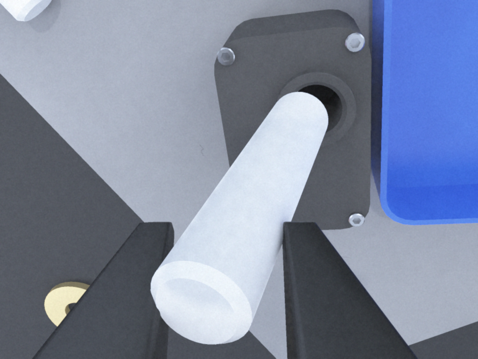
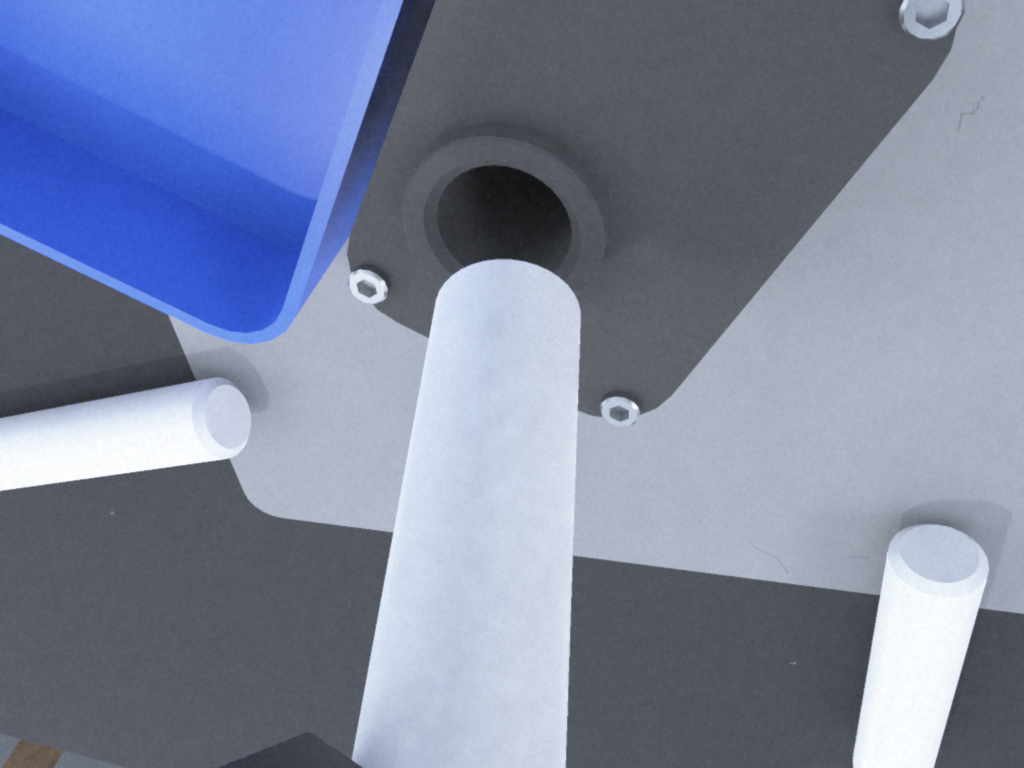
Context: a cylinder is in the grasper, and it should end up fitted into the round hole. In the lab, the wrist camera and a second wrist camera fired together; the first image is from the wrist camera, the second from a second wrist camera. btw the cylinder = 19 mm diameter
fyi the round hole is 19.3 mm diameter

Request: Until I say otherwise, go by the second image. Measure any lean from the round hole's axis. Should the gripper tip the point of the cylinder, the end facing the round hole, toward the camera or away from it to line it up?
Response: Away from it
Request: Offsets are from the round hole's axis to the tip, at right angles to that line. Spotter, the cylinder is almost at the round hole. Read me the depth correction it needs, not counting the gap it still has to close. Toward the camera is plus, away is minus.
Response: +2.8 mm
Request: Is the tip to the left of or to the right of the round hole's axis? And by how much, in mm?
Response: right, 4.8 mm
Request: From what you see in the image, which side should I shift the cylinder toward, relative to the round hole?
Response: The left
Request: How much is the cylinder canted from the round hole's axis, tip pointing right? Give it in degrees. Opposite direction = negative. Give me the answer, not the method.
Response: -11
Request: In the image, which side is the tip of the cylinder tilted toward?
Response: Left
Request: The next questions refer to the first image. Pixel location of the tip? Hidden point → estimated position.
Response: (300, 117)
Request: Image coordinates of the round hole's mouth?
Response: (315, 112)
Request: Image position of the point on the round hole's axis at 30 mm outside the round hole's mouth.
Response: (317, 148)
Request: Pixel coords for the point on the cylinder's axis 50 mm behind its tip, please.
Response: (260, 192)
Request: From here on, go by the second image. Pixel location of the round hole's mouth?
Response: (500, 233)
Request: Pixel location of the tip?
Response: (508, 304)
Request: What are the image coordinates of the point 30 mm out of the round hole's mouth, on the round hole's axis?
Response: (436, 376)
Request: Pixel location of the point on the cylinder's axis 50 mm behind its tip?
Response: (470, 659)
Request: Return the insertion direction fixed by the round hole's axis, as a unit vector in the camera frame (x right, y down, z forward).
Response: [0.24, -0.66, 0.71]
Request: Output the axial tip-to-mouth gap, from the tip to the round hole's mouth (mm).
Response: 9.9 mm
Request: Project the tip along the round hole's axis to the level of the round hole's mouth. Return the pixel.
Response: (526, 262)
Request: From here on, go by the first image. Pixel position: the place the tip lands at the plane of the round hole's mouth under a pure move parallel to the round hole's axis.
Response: (300, 106)
